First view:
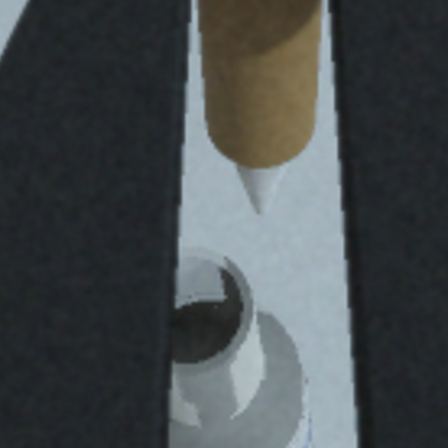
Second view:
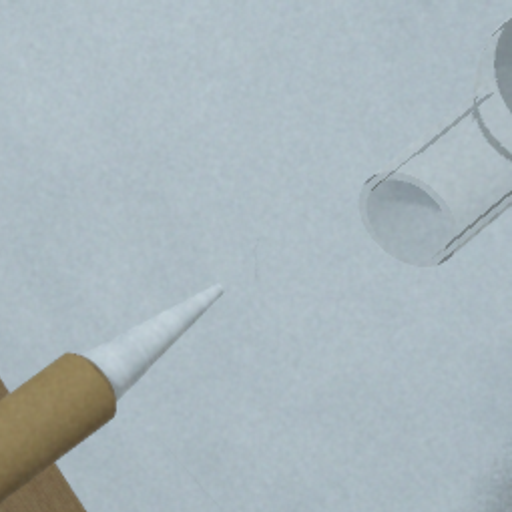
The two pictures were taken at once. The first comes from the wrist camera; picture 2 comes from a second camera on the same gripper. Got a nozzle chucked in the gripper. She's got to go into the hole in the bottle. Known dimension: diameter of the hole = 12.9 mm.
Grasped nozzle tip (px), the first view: (261, 208)
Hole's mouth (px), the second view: (406, 220)
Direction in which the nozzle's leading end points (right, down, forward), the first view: [0.01, 0.57, 0.82]
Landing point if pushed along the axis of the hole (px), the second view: (383, 155)
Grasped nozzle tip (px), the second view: (219, 288)
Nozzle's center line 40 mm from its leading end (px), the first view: (260, 28)
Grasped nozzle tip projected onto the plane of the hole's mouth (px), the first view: (273, 303)
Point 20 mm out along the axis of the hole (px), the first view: (173, 249)
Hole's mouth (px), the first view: (189, 309)
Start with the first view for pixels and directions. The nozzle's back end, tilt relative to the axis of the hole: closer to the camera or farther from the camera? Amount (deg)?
Closer, 1°
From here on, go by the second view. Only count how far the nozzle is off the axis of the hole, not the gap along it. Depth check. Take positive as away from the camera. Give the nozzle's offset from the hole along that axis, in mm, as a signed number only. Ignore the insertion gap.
-5
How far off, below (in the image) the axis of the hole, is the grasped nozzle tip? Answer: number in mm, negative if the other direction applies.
-9
